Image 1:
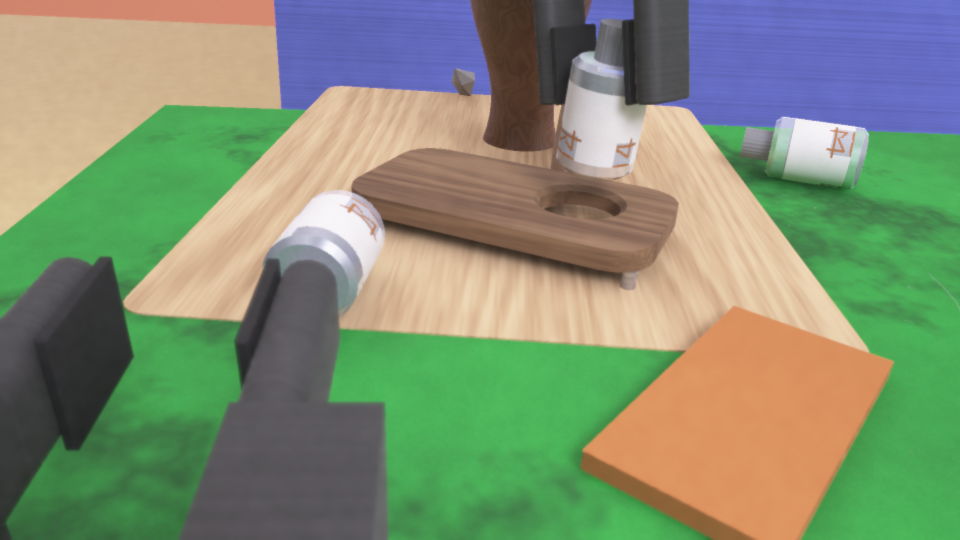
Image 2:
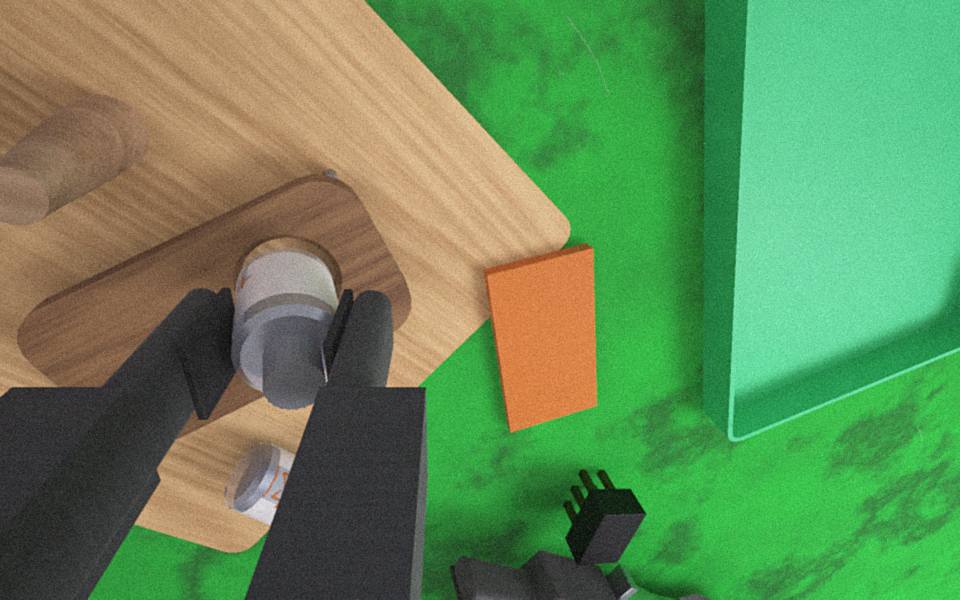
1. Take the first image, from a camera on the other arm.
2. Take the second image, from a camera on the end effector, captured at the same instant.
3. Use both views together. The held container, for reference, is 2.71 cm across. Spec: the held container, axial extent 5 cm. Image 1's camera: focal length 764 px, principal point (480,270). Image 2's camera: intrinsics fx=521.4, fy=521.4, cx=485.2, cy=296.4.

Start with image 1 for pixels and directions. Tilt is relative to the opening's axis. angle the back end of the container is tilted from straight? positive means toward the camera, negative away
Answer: +2.8°

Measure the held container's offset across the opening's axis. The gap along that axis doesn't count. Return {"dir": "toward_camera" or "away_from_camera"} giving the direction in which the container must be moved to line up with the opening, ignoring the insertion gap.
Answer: {"dir": "toward_camera"}

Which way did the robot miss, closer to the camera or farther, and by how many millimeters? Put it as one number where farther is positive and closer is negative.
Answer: +3.7 mm

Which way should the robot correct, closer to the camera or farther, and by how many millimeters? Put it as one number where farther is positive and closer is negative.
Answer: -3.7 mm

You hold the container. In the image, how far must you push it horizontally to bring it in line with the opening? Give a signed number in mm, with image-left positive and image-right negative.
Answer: +3.3 mm

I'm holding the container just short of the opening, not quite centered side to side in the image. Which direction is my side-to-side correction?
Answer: Leftward.

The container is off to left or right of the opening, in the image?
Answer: Right

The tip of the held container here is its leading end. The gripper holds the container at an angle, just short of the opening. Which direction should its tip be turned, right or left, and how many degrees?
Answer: Right, 3.8 degrees
